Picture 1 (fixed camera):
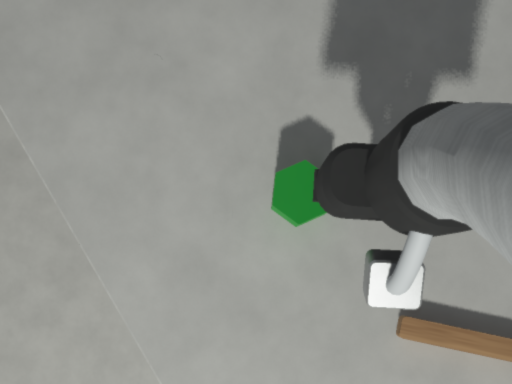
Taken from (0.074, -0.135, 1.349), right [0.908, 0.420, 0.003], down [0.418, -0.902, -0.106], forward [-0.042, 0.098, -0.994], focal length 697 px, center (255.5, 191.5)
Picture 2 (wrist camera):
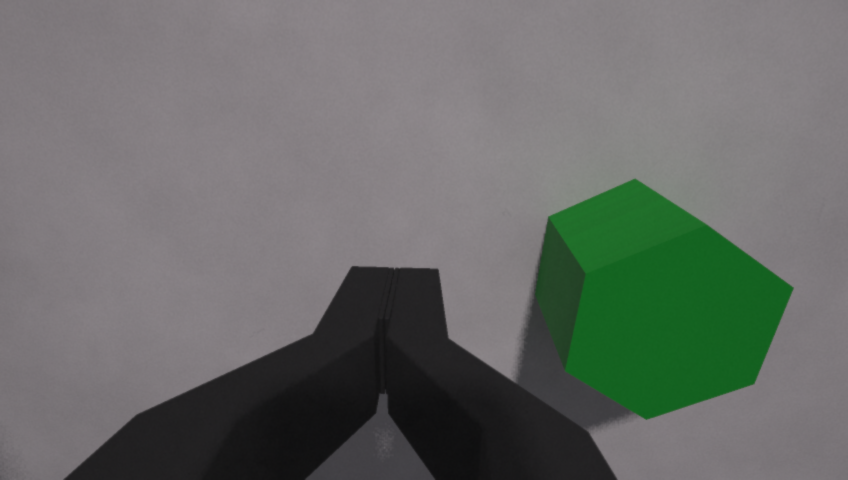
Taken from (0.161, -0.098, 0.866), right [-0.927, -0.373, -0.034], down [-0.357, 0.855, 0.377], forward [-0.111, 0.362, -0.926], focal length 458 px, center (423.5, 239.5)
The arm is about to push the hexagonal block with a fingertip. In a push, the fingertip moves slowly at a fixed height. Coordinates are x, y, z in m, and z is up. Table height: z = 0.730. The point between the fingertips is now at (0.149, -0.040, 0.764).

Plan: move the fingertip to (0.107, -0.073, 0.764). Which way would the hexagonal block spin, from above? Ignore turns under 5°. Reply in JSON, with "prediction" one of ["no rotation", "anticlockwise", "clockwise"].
{"prediction": "clockwise"}

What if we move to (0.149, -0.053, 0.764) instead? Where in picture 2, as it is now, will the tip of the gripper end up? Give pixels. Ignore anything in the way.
(413, 259)

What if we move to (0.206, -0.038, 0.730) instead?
(230, 187)

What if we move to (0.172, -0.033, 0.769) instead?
(296, 300)
